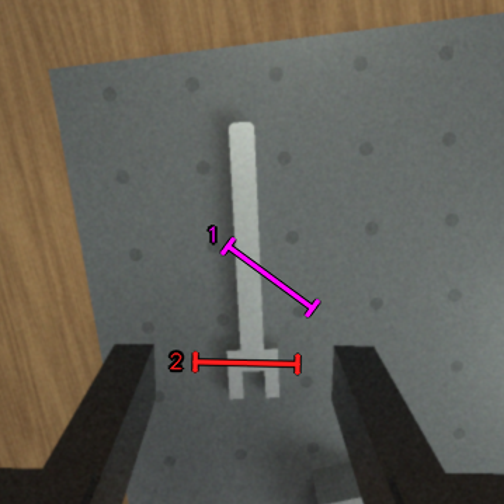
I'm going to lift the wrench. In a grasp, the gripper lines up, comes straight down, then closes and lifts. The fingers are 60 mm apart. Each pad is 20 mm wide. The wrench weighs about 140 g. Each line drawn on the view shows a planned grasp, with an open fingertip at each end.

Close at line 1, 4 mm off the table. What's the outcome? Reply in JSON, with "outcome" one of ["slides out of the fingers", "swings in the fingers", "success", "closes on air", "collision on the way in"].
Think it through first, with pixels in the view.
Open fingertips: (228, 246) and (312, 308)
Way in: a finger hits the wrench at (234, 234).
Answer: {"outcome": "collision on the way in"}
